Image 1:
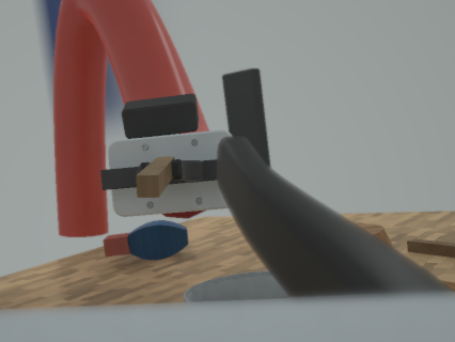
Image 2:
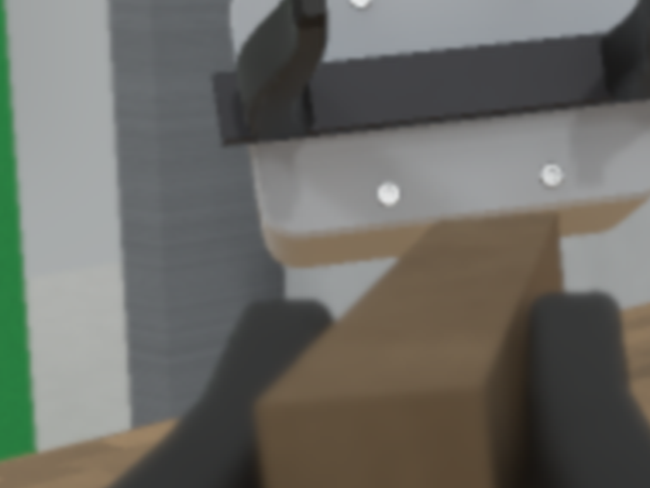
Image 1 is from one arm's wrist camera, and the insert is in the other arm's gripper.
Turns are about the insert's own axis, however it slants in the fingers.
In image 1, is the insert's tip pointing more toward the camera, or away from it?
Toward
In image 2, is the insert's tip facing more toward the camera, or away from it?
Away
